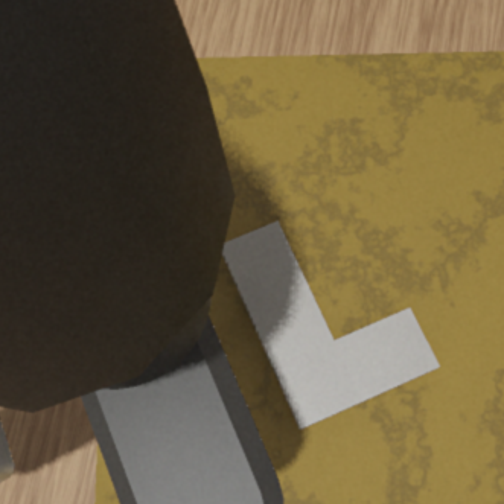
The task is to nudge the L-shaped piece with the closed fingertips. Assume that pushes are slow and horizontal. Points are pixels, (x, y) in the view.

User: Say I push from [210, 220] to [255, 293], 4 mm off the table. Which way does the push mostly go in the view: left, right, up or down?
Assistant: down

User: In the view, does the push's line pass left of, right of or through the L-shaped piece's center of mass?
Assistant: Left of it

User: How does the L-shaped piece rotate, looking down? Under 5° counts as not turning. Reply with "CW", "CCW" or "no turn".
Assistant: CCW
